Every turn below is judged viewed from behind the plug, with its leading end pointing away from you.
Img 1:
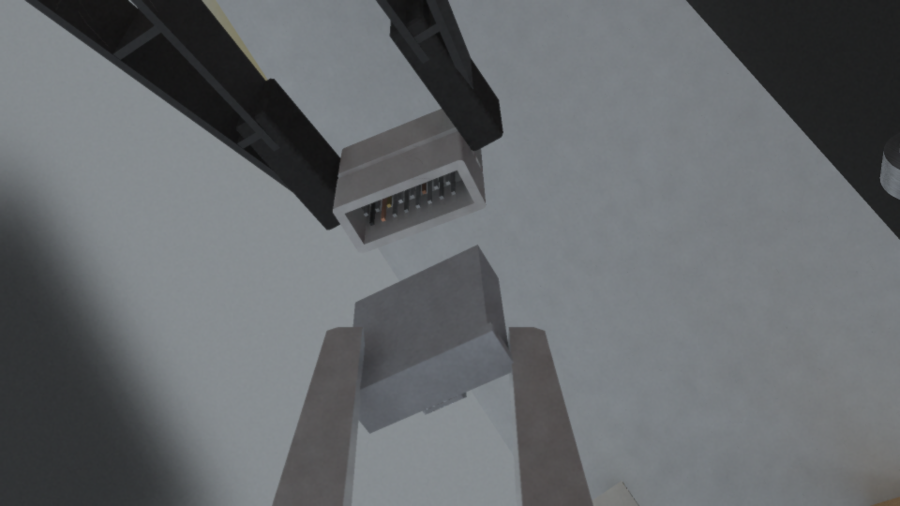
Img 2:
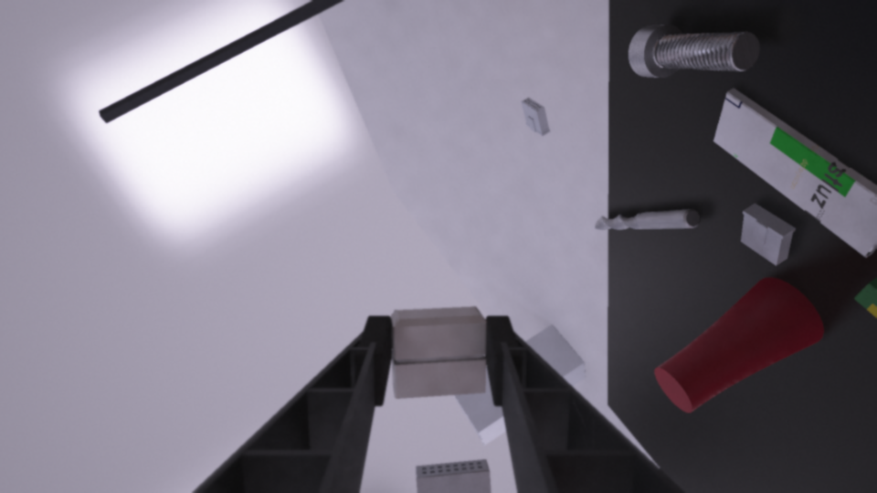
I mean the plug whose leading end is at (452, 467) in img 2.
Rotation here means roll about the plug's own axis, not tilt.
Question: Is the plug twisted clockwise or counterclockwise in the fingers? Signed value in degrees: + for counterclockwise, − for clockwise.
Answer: 28
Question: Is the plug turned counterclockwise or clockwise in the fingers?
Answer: Counterclockwise
